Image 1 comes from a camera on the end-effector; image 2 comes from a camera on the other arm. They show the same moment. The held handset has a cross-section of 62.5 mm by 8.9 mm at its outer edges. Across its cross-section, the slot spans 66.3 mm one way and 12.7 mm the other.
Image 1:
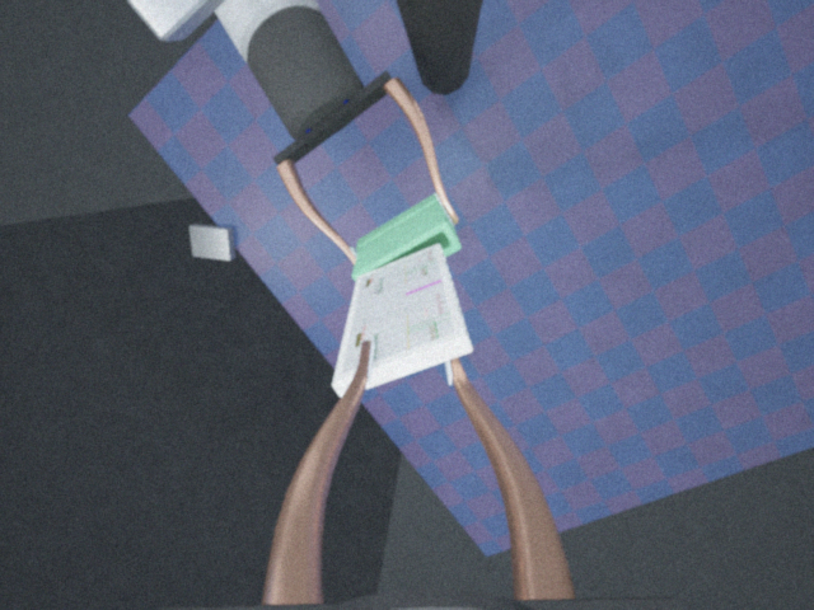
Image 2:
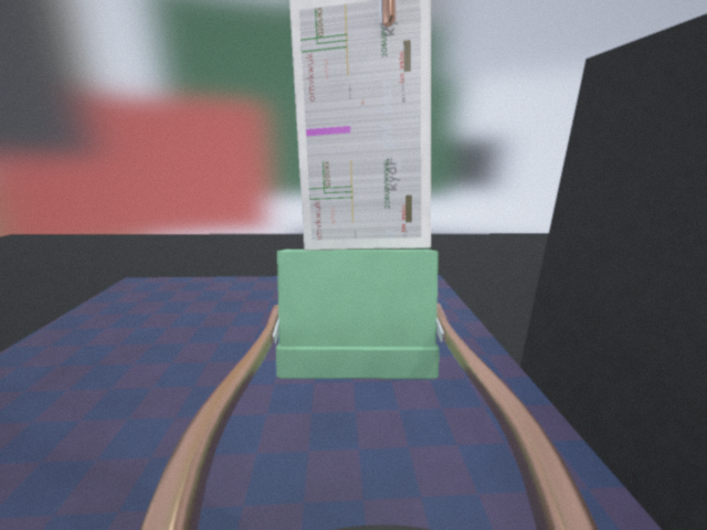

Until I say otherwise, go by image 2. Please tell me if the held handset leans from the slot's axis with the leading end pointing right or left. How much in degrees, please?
Right, 2°
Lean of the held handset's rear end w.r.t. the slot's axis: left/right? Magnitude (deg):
Left, 2°
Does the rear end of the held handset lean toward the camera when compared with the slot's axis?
Yes
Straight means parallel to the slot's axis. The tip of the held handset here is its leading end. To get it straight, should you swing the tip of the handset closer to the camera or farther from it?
closer
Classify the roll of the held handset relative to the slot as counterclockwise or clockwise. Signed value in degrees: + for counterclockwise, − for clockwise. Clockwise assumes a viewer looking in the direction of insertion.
-8
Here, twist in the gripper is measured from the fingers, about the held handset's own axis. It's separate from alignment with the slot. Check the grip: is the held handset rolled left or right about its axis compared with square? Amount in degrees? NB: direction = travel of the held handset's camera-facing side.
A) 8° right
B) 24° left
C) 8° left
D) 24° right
D
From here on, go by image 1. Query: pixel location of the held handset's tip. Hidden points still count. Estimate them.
[399, 265]
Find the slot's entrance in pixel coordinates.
[405, 262]
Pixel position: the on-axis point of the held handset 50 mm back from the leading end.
[400, 299]
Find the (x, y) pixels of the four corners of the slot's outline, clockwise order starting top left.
[361, 277], [443, 230], [452, 245], [371, 290]
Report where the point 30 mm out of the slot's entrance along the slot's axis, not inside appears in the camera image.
[406, 283]
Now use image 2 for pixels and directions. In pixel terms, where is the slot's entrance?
[357, 250]
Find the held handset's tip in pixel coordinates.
[366, 248]
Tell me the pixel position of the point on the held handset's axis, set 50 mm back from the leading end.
[363, 144]
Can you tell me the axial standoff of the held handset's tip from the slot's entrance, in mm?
1 mm
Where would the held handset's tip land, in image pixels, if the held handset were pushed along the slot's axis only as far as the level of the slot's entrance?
[366, 250]
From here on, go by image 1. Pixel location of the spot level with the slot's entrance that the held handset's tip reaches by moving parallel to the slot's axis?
[399, 265]
